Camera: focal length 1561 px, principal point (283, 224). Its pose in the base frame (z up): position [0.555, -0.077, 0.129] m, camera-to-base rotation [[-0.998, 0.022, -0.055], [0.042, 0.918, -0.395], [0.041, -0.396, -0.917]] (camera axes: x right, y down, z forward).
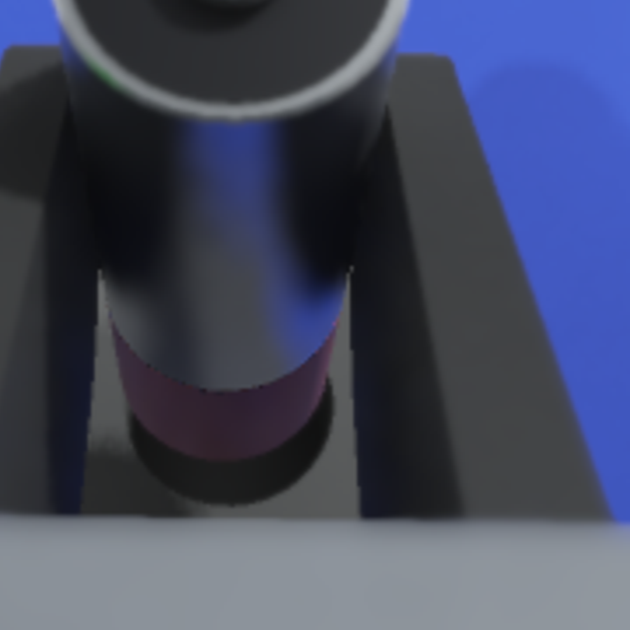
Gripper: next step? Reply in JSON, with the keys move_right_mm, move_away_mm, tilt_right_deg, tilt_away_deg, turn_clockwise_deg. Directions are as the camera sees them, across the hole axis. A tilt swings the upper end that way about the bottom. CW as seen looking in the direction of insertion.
{"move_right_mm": 0.5, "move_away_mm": 0.1, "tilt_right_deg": 0, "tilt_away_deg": 0, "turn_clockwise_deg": 0}
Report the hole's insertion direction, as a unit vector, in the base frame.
[0.00, 0.00, -1.00]
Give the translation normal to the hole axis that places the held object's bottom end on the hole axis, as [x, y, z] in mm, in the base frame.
[-0.5, 0.0, 0.0]
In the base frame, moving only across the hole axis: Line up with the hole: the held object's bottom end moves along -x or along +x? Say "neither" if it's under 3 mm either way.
neither
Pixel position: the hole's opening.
(229, 402)
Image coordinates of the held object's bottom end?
(223, 360)
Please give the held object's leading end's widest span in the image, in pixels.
208 px
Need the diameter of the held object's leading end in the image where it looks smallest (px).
197 px
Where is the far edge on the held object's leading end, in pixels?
(226, 263)
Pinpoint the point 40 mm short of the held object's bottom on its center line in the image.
(229, 79)
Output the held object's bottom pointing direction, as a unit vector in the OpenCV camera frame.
[-0.04, 0.40, 0.92]
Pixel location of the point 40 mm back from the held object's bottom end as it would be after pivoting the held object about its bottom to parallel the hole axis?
(229, 79)
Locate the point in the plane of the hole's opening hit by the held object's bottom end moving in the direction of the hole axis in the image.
(222, 403)
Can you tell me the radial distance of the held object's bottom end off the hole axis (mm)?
0 mm
